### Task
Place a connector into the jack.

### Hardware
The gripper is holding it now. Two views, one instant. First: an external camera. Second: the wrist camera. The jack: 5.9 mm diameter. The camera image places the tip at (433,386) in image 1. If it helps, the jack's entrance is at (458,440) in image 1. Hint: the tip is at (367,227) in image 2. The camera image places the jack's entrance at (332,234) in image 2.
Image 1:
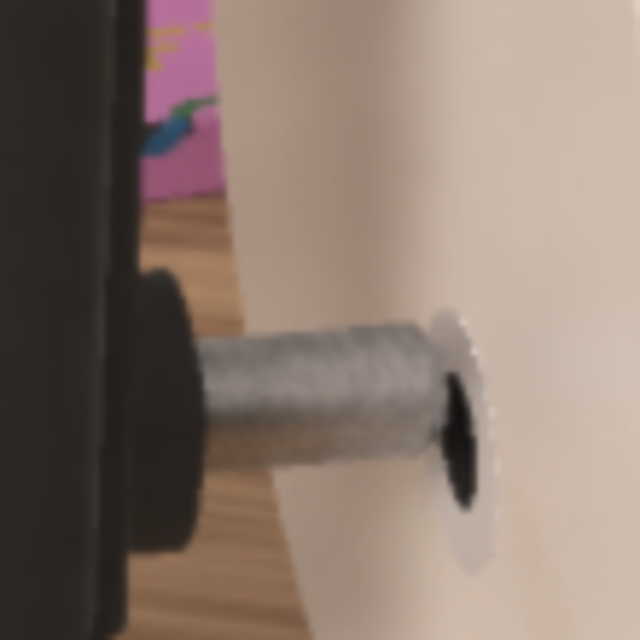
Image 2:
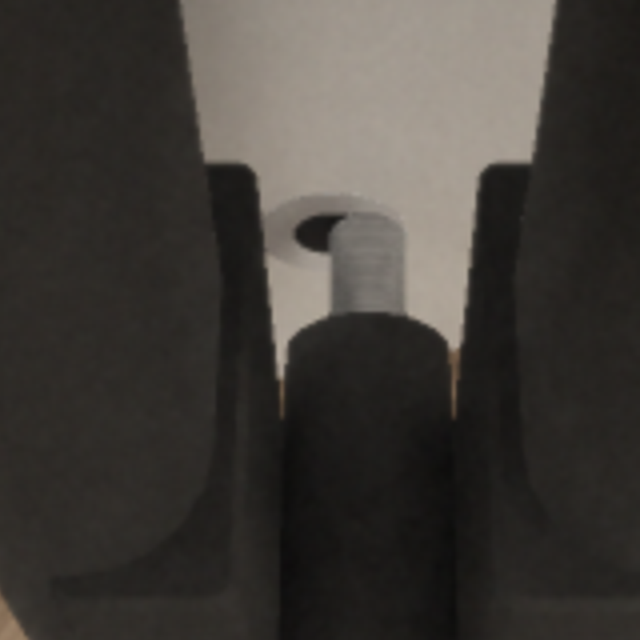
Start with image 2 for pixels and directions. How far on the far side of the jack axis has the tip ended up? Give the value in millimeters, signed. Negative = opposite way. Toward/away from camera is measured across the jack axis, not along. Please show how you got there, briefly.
Image 2: tip at (367,227), jack at (332,234)
Image 1: tip at (433,386), jack at (458,440)
Let g be the gap along the axis, d the offset away from image 2's camera, and s the offset to the right in image 2
s ≈ 2.6 mm
In image 2 it looks -0.5 mm out along the axis: 0.84 g + 0.54 d - 0.01 s = -0.5
In image 1 it looks -2.4 mm across the axis (down is positive): 0.9 d + 0.43 s = -2.4
Solving: g = 1.9 mm, d = -3.9 mm
So: -3.9

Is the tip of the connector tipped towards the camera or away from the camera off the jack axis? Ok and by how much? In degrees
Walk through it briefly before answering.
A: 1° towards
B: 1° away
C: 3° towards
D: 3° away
If it were straight, the connector would be seen about 57° from end-on
It's seen about 54° from end-on
Its rear end leans 57 - 54 = 3° towards the camera, so its tip points away from the camera
So: D

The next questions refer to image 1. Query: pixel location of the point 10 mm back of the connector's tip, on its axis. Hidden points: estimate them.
(195,407)

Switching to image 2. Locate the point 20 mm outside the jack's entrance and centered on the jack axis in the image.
(332,474)

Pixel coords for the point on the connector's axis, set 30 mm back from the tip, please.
(367,610)

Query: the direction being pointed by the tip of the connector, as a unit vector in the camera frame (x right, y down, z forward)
[0.00, -0.94, 0.33]

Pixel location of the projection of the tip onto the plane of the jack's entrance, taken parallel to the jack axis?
(367,206)

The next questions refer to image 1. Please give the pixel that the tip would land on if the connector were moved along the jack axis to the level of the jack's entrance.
(477,381)

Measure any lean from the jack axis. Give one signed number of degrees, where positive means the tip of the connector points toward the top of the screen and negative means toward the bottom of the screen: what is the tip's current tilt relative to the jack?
-3

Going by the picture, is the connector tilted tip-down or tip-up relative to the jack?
tip-down
